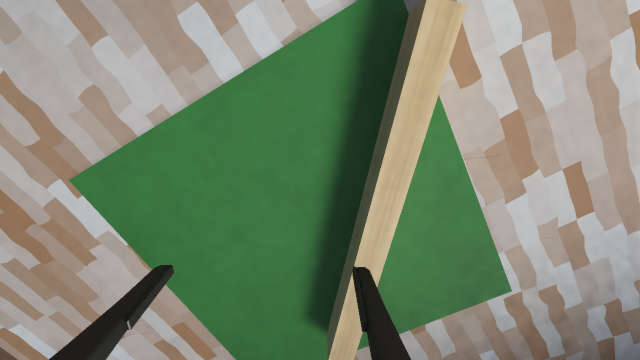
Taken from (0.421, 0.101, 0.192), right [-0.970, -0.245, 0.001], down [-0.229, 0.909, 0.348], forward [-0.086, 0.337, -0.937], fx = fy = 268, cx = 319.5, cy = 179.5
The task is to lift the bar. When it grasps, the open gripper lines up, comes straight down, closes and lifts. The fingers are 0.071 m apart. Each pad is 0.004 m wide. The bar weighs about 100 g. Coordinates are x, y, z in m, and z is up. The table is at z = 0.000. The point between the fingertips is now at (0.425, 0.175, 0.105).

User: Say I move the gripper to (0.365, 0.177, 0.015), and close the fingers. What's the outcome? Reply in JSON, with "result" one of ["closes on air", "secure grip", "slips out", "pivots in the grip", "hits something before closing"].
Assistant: {"result": "secure grip"}

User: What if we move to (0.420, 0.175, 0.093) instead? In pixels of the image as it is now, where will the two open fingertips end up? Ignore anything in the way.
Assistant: (199, 253) and (360, 255)

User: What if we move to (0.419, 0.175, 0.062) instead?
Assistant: (225, 219) and (354, 220)

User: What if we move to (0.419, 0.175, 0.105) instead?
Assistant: (189, 271) and (367, 273)
